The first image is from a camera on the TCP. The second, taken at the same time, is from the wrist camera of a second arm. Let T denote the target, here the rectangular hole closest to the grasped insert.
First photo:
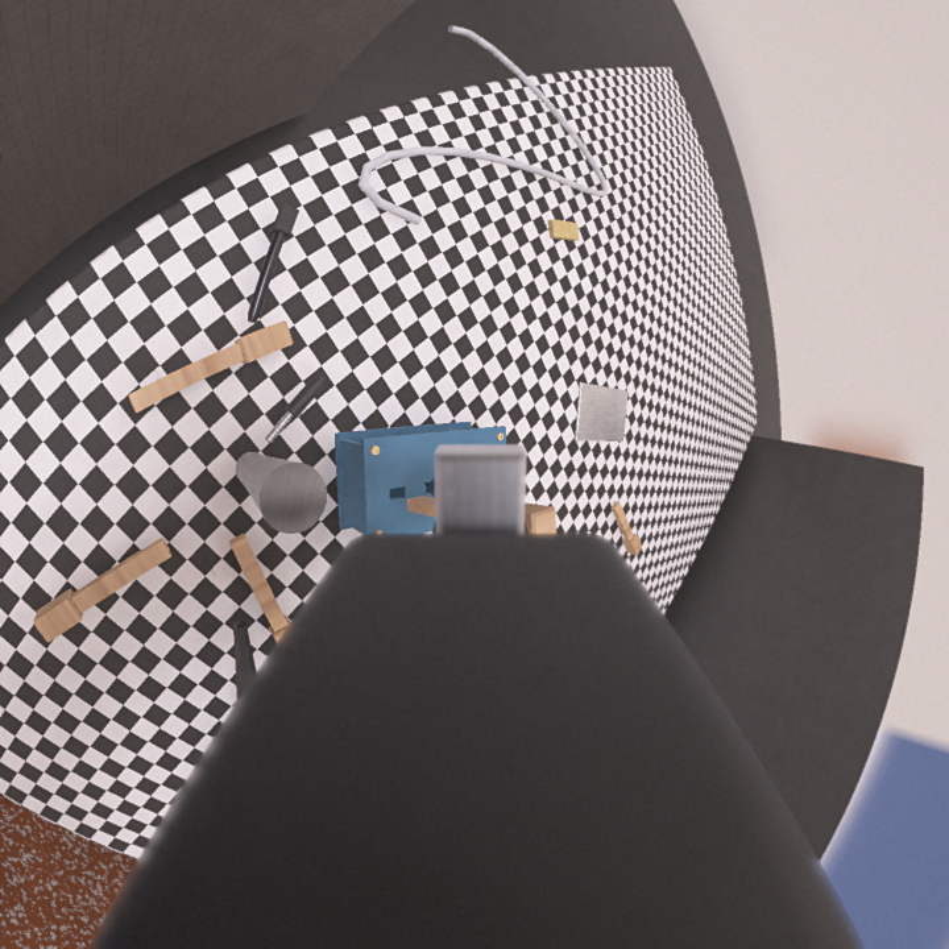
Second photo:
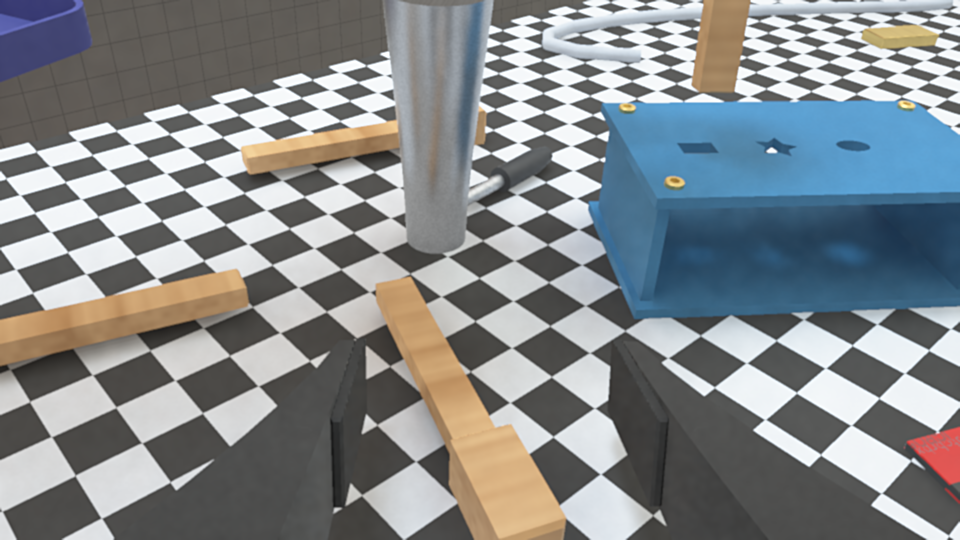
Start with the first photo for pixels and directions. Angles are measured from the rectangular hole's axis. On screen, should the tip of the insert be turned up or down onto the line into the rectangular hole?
up
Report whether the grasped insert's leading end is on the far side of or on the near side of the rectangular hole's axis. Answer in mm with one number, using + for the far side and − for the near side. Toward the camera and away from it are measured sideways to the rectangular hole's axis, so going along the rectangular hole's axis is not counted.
0.6
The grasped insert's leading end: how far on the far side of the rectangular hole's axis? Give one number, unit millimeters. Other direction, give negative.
0.6
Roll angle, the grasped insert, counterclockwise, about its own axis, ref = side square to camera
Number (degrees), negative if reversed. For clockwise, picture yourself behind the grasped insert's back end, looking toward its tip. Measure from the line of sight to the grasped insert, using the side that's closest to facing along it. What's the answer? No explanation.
20
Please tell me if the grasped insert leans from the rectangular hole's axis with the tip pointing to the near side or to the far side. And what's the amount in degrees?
3° to the far side
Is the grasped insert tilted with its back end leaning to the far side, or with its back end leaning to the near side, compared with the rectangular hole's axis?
Near side
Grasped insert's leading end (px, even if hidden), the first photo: [414, 503]
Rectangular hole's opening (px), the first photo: [397, 493]
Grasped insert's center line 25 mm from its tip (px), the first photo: [447, 509]
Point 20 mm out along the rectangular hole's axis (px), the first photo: [420, 502]
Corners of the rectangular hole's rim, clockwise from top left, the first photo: [389, 489], [405, 486], [405, 497], [389, 500]
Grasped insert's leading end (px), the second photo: [712, 90]
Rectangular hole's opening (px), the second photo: [697, 148]
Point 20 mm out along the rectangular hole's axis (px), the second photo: [714, 70]
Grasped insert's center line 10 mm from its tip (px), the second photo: [719, 47]
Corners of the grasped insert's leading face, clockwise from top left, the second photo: [693, 87], [724, 87], [731, 92], [700, 93]
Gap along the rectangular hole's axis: 15.7 mm
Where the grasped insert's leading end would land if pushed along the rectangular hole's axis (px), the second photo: [699, 150]
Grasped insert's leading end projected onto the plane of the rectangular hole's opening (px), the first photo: [397, 496]
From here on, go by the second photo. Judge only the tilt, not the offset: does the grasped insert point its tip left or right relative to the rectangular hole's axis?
Right
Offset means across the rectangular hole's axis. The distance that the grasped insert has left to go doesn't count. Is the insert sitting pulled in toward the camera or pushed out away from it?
Pulled in toward the camera, 1.3 mm.
